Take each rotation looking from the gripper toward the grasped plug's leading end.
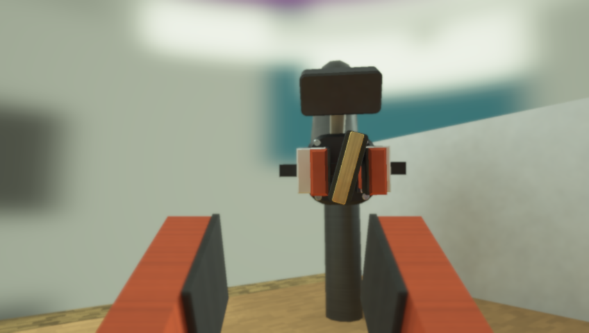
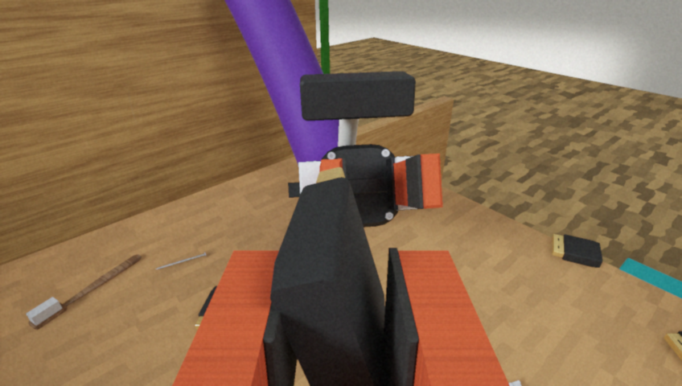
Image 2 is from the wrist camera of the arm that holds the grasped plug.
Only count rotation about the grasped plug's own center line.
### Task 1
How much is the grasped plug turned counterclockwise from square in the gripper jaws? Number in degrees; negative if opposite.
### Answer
16
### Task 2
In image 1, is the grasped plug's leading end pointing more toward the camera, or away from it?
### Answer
toward
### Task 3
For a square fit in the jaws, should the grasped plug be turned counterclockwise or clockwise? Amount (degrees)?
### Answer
clockwise, 16°
